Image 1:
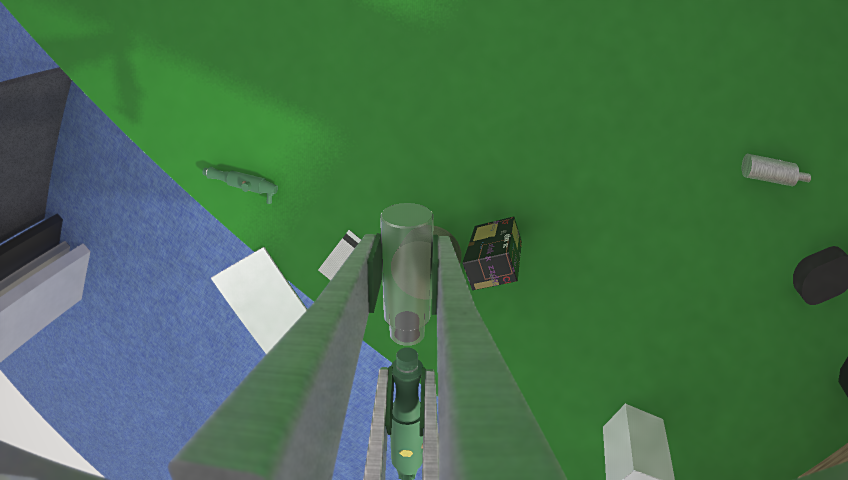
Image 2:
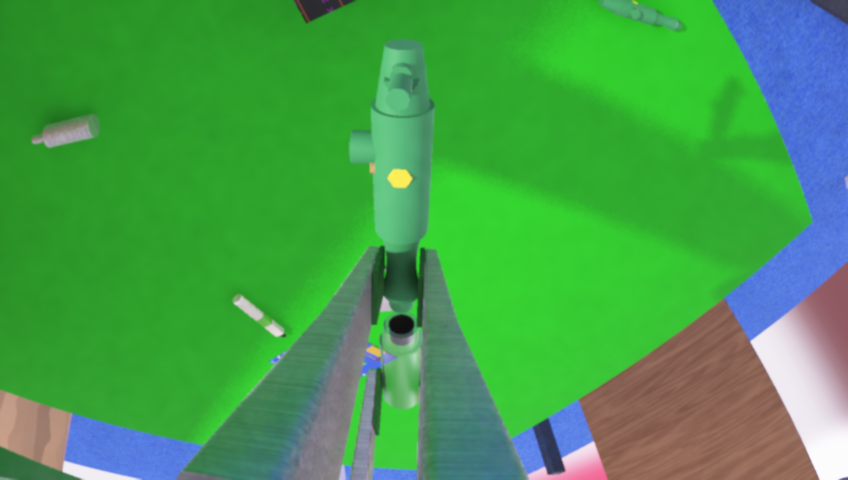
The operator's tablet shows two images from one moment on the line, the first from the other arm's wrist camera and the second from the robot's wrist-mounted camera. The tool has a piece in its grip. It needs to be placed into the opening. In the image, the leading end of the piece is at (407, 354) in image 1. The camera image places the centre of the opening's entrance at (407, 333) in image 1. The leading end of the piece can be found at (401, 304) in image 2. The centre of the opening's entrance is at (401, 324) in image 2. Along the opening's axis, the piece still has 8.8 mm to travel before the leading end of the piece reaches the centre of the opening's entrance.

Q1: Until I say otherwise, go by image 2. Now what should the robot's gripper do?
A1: It's lined up and straight, so push it straight in.

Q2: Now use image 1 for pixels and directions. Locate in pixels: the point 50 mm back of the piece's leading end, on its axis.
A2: (407, 446)

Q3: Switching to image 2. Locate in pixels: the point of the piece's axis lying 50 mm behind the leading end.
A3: (402, 144)

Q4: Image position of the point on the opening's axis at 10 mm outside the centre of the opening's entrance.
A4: (401, 301)

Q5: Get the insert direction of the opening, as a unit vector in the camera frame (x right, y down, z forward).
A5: [-0.03, 0.76, 0.65]

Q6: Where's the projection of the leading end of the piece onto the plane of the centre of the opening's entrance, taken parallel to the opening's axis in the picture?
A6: (401, 324)

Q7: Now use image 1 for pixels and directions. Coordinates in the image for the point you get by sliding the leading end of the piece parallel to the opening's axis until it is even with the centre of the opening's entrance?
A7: (407, 333)

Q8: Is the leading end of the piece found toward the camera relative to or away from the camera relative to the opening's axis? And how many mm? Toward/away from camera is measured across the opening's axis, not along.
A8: 0.0 mm

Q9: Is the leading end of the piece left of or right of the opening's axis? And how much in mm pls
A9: 0.0 mm

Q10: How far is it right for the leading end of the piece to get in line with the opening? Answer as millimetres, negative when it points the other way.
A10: 0.0
